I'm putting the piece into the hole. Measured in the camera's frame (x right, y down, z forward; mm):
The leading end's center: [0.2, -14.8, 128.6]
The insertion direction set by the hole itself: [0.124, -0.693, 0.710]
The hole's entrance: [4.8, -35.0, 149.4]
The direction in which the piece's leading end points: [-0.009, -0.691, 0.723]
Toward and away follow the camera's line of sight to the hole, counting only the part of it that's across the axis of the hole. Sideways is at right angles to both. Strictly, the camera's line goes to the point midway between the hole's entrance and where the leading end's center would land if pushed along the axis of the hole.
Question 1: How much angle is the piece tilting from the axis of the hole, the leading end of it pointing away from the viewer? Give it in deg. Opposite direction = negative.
+1.8
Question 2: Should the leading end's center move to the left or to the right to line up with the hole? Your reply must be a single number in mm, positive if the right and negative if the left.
+1
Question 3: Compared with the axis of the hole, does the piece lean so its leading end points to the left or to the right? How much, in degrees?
left, 7.5°
